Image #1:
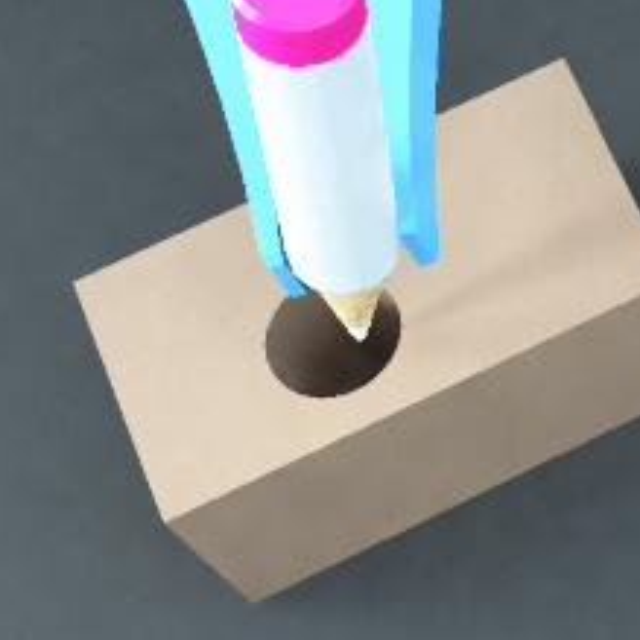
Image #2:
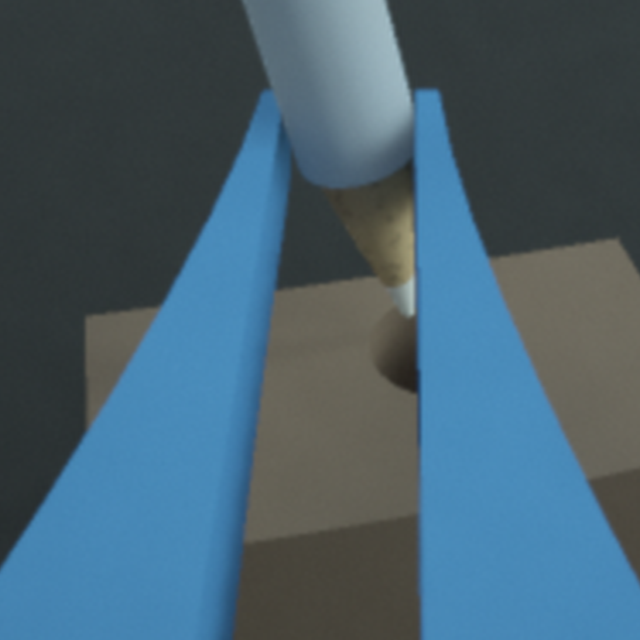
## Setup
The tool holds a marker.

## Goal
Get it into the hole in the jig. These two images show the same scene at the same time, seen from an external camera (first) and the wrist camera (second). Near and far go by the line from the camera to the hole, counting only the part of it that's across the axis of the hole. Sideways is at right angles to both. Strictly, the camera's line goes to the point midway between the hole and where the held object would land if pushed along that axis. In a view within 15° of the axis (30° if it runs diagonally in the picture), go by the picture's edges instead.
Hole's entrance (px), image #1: (333, 335)
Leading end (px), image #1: (360, 335)
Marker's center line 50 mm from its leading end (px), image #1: (330, 172)
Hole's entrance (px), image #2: (443, 344)
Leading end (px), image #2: (408, 313)
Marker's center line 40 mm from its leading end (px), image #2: (337, 76)
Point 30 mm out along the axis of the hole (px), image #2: (448, 171)
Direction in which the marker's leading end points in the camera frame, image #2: [0.22, 0.81, 0.54]
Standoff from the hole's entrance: 3.4 mm
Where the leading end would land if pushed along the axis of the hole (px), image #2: (408, 330)
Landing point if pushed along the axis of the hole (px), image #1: (367, 344)
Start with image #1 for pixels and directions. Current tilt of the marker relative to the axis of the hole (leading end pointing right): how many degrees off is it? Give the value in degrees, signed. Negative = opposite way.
-12
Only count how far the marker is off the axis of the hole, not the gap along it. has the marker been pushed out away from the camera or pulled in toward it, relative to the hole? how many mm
pulled in toward the camera, 4.9 mm
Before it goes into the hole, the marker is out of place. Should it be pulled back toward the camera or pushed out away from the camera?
Pushed out
